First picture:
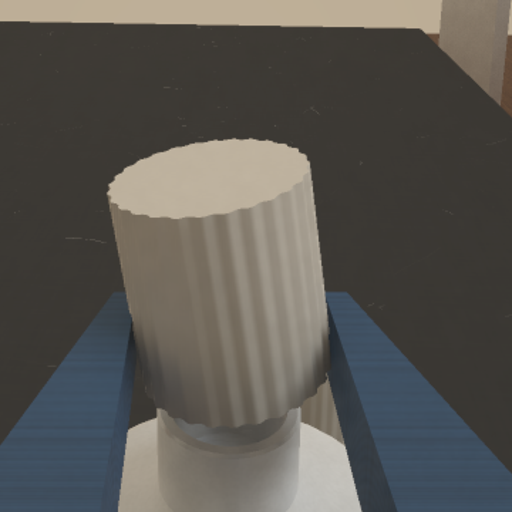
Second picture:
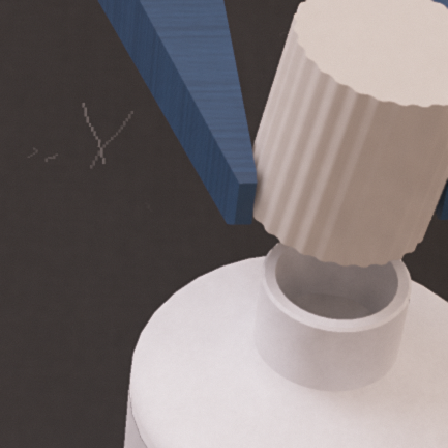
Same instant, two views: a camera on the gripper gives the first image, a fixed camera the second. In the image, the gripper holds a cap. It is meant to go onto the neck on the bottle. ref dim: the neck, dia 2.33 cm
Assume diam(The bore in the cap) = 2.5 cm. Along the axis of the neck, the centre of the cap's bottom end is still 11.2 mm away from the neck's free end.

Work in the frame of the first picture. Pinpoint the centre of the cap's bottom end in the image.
(236, 362)

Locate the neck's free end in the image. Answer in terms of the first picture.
(228, 404)

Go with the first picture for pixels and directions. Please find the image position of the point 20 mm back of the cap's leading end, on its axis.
(218, 242)

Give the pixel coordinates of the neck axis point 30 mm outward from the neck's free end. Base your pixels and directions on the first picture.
(230, 234)

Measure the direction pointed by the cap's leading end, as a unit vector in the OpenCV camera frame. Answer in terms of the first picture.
[0.14, 0.96, 0.25]

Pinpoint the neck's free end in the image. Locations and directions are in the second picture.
(336, 276)

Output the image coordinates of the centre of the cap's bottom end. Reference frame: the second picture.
(334, 202)

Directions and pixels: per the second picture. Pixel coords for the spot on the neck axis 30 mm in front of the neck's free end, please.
(362, 127)

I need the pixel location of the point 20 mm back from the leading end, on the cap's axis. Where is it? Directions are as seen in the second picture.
(370, 100)

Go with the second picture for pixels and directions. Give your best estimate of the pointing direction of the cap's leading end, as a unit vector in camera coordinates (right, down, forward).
[-0.14, 0.71, 0.69]

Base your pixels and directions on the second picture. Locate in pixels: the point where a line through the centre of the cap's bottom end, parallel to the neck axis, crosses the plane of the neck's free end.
(325, 255)

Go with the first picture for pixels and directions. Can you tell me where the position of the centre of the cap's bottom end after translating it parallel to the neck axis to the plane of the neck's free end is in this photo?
(235, 425)

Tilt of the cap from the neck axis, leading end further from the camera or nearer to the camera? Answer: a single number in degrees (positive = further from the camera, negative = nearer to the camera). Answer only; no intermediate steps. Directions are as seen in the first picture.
0.6

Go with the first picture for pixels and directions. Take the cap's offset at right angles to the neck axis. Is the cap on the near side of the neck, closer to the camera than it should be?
Yes

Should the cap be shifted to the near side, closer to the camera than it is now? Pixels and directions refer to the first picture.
No

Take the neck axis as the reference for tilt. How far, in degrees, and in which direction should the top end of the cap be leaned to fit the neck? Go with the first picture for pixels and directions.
8.3° to the right

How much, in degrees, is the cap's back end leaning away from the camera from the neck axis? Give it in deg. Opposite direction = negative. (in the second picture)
2.4

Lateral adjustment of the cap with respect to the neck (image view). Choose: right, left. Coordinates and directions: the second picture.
Right

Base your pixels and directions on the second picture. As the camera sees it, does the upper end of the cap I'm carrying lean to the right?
Yes

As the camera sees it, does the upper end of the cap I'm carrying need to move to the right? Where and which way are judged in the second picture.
No
